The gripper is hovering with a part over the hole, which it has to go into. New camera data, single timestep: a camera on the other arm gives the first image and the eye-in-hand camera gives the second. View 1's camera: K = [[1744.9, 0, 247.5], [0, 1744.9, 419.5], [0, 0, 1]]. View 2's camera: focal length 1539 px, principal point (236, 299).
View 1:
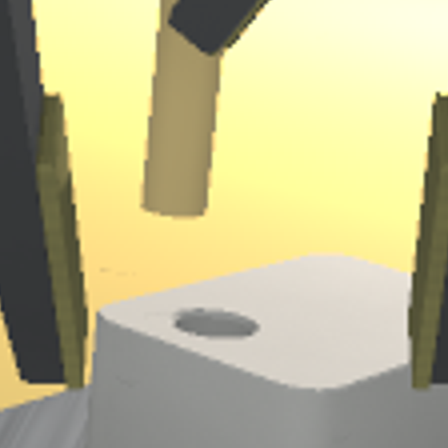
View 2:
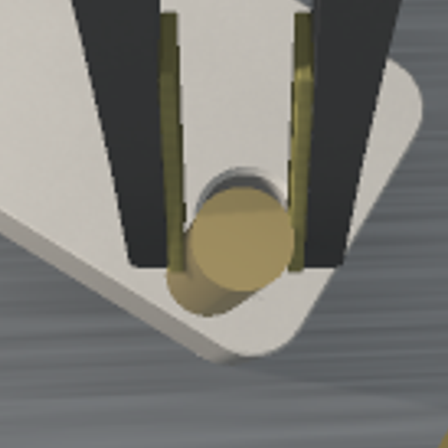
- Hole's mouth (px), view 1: (213, 323)
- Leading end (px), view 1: (173, 209)
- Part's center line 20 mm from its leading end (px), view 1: (188, 60)
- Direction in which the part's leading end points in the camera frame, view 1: [-0.11, 0.93, 0.35]
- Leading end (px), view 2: (208, 274)
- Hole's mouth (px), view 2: (247, 219)
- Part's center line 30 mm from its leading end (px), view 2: (241, 241)
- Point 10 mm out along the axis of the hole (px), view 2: (259, 207)
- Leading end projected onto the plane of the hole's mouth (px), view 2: (196, 286)
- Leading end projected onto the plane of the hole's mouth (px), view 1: (164, 303)

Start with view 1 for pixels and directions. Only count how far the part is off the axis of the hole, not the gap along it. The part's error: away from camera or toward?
Away from the camera.

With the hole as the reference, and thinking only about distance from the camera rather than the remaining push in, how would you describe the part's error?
Further from the camera than the target

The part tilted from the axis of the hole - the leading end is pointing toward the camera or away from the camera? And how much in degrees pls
0°

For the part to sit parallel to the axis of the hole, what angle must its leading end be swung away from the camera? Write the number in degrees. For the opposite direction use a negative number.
0
